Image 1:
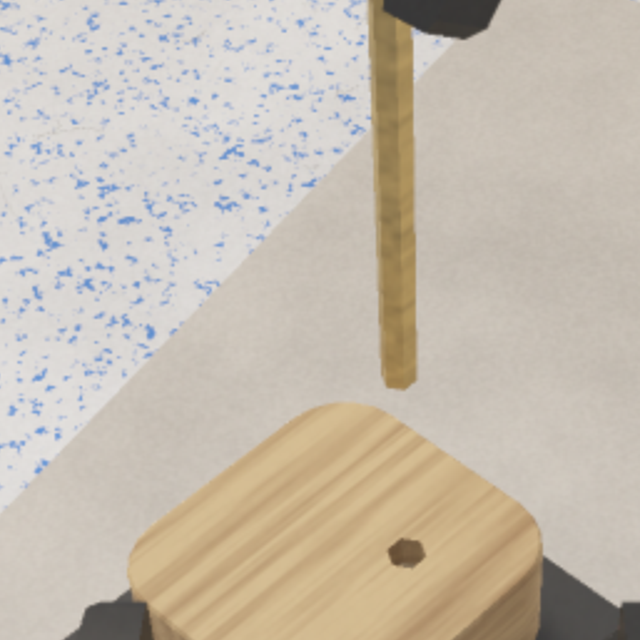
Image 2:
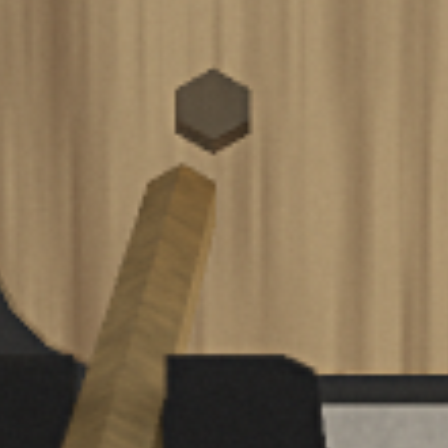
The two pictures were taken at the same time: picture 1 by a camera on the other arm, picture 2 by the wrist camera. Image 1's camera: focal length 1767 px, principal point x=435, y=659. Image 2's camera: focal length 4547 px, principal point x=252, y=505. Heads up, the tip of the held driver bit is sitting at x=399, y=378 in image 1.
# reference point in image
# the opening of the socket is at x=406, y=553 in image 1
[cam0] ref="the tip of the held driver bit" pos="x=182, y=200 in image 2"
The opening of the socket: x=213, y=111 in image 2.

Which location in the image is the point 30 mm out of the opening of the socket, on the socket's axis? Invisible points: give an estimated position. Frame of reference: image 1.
x=395, y=330
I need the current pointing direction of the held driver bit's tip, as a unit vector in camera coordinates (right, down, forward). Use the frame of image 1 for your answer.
[0.00, 0.56, 0.83]
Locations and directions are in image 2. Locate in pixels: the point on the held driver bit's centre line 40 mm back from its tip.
x=119, y=428
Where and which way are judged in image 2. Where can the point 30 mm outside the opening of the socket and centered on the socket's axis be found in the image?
x=206, y=244
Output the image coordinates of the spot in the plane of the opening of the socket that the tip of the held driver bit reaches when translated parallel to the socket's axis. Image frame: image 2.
x=190, y=92
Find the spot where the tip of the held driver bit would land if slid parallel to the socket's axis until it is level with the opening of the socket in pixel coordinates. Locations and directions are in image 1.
x=408, y=564
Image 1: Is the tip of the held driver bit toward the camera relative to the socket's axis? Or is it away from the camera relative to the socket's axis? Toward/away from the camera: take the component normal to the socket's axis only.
Toward
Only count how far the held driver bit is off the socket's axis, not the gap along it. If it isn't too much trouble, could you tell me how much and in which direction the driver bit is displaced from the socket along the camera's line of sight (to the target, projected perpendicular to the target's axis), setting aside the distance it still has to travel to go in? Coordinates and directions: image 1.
1.4 mm toward the camera
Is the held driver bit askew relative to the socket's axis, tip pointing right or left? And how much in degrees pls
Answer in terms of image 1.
Left, 1°
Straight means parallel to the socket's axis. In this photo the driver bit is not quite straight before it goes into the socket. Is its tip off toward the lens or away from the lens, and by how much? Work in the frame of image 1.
Away from the lens, 2°
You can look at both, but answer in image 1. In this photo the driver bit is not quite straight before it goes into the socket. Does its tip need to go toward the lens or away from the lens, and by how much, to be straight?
Toward the lens, 2°
